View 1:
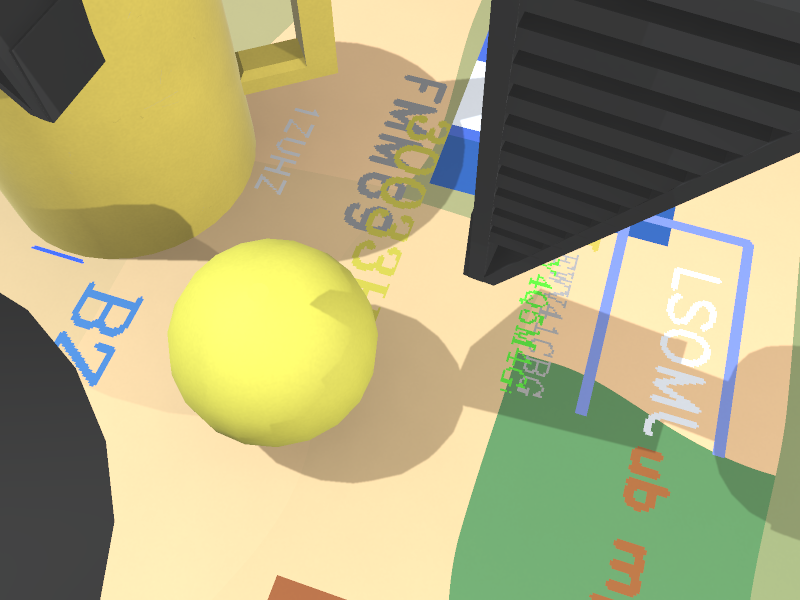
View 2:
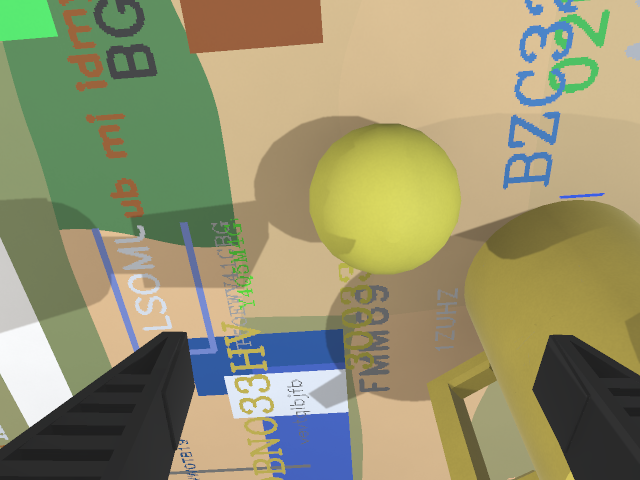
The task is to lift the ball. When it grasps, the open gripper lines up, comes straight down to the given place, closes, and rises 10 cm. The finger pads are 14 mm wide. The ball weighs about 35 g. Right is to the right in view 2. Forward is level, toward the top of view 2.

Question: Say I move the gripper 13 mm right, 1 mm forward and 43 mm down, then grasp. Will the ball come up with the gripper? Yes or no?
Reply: No

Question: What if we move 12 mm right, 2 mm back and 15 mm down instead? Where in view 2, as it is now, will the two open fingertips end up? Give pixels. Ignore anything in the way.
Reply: (265, 318) and (567, 321)

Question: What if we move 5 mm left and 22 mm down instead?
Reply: (190, 291) and (479, 294)
